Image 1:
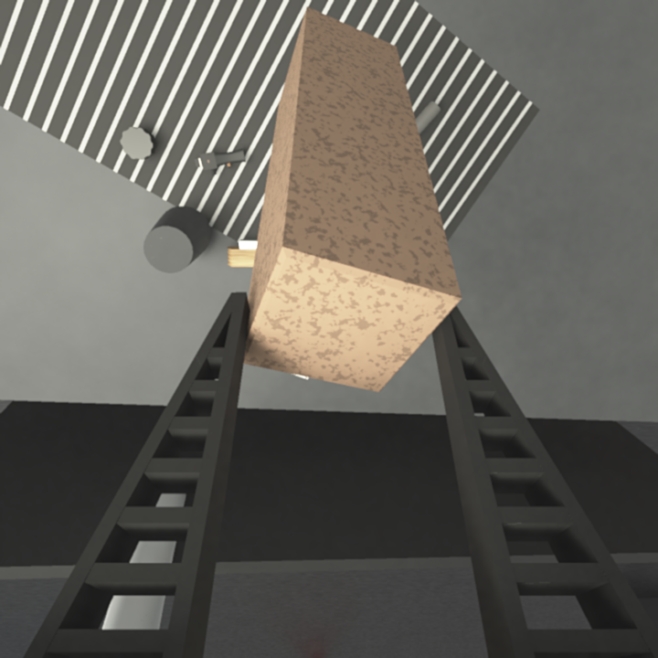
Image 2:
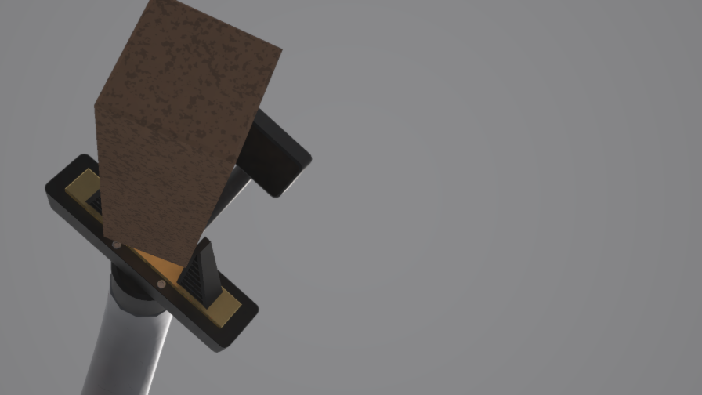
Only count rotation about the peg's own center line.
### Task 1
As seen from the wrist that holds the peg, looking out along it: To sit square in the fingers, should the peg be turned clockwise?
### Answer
No

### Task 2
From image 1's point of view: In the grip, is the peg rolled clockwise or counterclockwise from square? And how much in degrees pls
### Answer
21 deg clockwise

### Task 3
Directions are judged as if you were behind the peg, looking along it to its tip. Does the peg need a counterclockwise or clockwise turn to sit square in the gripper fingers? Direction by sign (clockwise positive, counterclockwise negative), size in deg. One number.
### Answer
-21

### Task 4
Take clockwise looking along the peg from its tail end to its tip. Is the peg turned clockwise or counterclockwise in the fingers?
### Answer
Clockwise
